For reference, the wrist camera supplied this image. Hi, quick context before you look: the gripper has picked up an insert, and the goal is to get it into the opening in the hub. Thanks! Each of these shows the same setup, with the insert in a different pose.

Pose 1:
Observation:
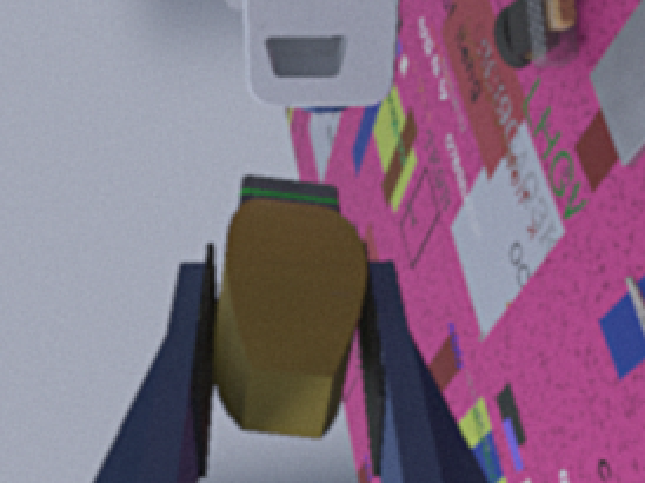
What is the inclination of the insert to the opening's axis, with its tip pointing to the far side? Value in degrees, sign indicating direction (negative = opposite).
9
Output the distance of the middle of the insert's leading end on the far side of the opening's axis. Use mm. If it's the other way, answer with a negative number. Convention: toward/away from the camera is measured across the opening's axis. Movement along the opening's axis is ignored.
6.7
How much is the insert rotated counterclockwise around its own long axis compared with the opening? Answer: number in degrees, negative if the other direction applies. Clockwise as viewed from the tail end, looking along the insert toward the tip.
-8
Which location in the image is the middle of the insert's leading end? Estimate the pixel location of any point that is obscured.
[287, 201]
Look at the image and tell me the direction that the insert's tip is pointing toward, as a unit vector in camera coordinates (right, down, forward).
[0.02, -0.43, 0.90]

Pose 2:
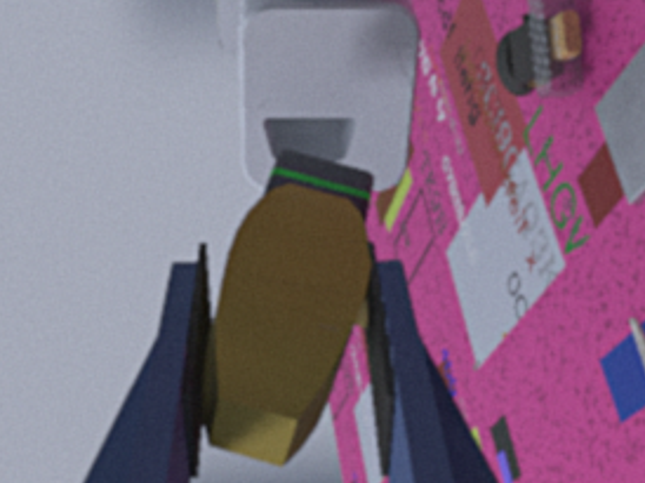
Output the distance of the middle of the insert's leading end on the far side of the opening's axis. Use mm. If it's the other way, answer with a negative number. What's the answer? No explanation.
-0.3
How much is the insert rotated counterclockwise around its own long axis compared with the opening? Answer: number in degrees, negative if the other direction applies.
-11
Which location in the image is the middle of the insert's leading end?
[322, 180]
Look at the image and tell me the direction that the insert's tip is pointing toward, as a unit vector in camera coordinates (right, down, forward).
[0.20, -0.57, 0.80]
